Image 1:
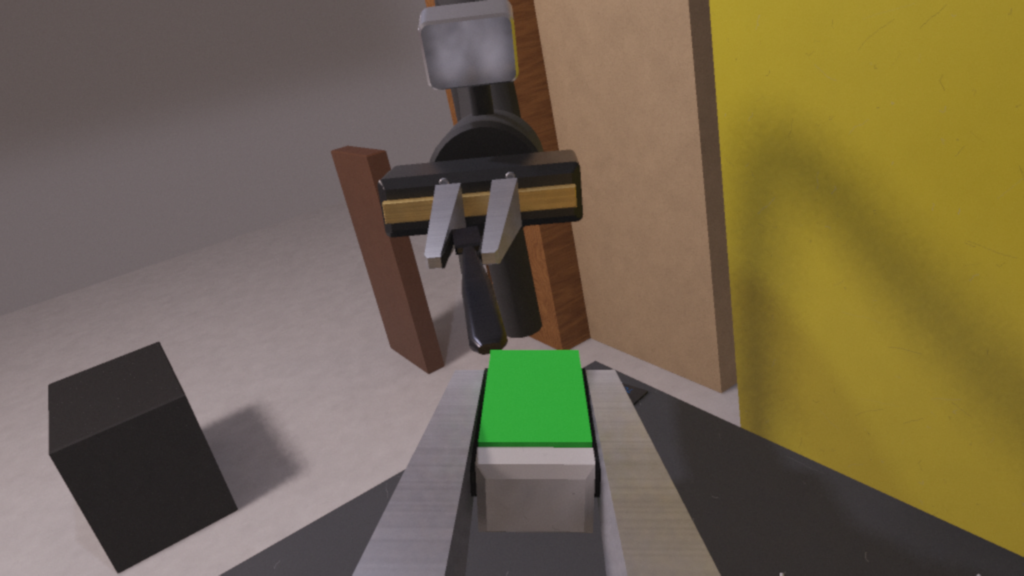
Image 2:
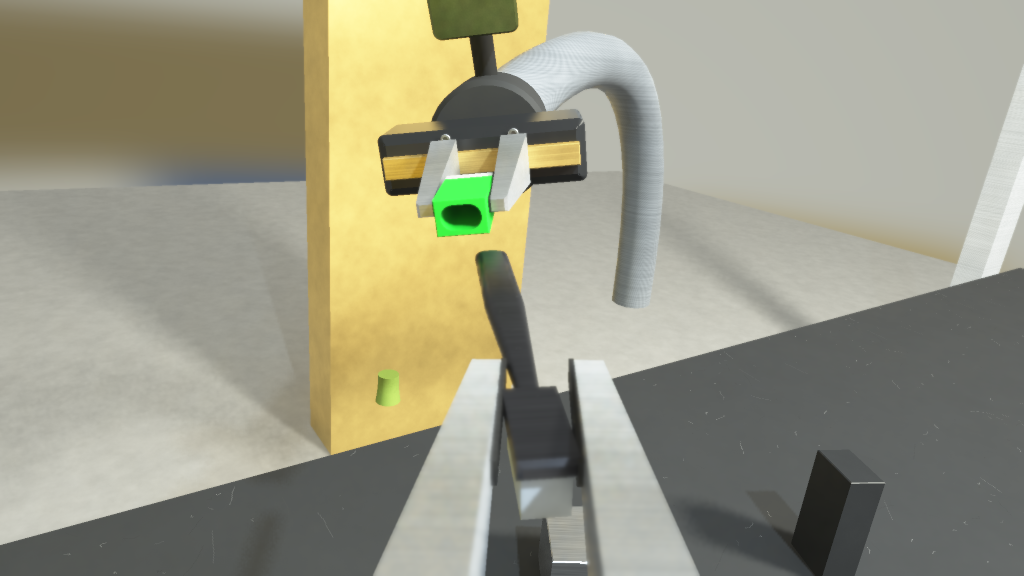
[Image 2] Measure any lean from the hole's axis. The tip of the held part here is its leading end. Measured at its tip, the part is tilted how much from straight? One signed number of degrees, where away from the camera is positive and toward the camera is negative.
+3.3°
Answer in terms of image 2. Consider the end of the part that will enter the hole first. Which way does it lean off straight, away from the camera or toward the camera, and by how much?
Away from the camera, 3.3°
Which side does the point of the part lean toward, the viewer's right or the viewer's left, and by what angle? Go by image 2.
The viewer's left, 8.2°
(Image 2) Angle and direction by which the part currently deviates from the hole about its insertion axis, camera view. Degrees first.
5.6° clockwise
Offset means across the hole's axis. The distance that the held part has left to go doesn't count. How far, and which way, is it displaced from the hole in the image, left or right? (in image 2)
13.5 mm right
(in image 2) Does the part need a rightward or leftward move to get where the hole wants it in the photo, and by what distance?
Leftward, 13.5 mm
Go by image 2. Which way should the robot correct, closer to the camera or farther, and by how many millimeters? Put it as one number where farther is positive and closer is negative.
-1.1 mm
